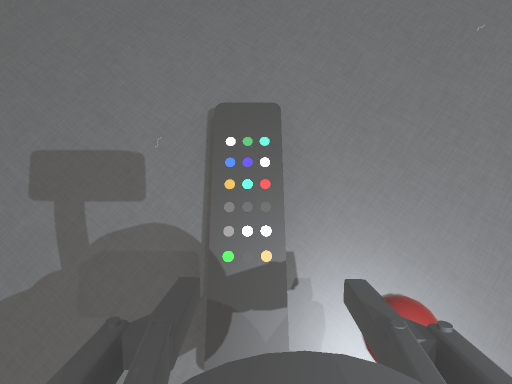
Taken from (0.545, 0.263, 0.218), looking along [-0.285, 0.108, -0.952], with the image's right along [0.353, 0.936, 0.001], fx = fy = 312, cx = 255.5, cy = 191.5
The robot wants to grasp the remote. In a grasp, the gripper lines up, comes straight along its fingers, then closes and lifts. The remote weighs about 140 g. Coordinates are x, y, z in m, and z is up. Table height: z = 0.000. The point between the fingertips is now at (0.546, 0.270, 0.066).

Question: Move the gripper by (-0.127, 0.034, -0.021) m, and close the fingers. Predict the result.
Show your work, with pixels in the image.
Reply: Open fingertips: (197, 82) and (298, 83)
Their height above the table: 0.045 m
Way in: clear.
Between the pads: nothing. They close 0.055 m to the side of it.
Answer: The fingers miss it, and close on air.

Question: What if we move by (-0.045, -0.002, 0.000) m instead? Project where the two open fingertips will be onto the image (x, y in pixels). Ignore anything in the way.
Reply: (169, 204) and (302, 205)

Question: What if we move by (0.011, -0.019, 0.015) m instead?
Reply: (156, 334) and (322, 336)

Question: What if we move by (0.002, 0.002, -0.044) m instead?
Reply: (216, 291) and (328, 293)

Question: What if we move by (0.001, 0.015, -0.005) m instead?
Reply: (232, 280) and (371, 281)

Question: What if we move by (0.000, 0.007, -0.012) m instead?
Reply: (217, 284) and (350, 285)

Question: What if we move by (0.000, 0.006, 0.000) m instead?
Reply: (212, 284) and (355, 286)

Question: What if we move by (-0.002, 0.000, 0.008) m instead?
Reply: (195, 284) and (346, 286)
